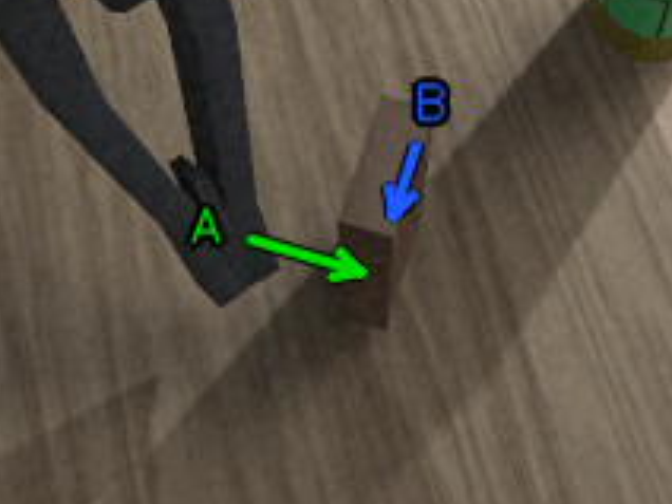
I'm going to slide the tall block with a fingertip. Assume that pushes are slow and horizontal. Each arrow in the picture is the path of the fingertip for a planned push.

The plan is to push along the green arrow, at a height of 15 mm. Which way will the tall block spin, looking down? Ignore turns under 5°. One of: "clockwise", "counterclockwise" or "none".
counterclockwise
